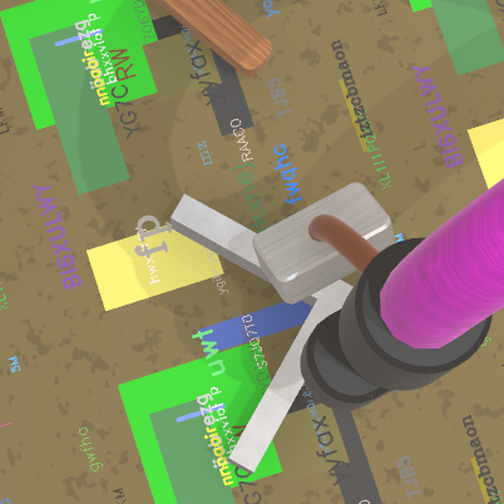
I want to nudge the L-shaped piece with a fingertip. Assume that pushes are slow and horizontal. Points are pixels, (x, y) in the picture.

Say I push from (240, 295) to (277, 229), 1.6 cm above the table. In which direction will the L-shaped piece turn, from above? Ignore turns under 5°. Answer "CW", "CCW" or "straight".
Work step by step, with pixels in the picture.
In the picture, it goes mostly up.
The center of mass is at (272, 319).
The push's line passes left of the center of mass.
Pushing up, left of the center of mass, turns it clockwise.
Answer: CW
